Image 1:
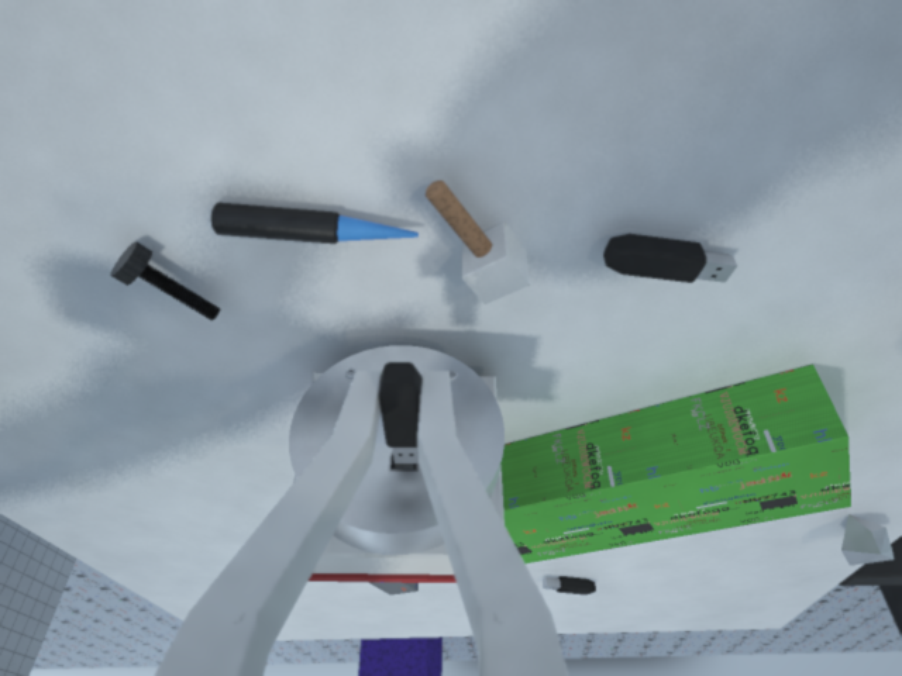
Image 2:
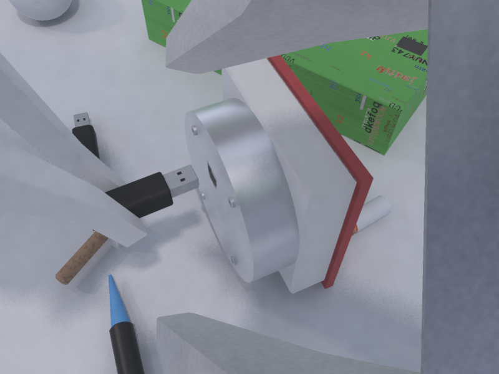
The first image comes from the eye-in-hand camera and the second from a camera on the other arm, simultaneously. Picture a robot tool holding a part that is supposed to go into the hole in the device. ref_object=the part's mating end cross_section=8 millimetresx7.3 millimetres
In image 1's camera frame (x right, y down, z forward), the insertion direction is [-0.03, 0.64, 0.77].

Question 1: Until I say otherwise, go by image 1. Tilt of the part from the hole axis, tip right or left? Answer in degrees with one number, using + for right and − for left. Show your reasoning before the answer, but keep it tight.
Tip at (407, 453)
30 mm back along its center line: (401, 401)
If it were straight, that would be at (405, 403)
The difference has a component of 3.1 px left
At about 3.46 px/mm, that's 3.1 / 3.46 = 0.9 mm
Its back end leans asin(0.9 / 30) = 2° that way, so its tip points right
So: +2

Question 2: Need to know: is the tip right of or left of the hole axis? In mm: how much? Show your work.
Tip at (407, 453), hole at (404, 459)
Gap along the axis ≈ 6.5 mm
Pushed straight in, it lands at (408, 462)
Its miss has a component of 3.8 px right
Scale that way ≈ 2.97 px/mm
Offset = 3.8 / 2.97 = 1.3 mm
So: right, 1.3 mm
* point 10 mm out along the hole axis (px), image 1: (403, 444)
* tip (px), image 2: (195, 176)
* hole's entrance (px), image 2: (212, 176)
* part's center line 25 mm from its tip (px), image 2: (135, 200)
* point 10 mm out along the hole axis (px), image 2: (188, 184)
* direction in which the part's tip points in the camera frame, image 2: [0.90, -0.37, 0.25]
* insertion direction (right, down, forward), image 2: [0.91, -0.33, 0.25]
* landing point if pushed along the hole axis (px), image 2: (210, 171)

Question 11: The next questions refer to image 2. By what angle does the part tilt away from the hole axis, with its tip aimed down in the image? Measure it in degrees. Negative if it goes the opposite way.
-2

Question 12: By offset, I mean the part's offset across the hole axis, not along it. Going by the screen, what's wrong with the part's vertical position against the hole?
It's high
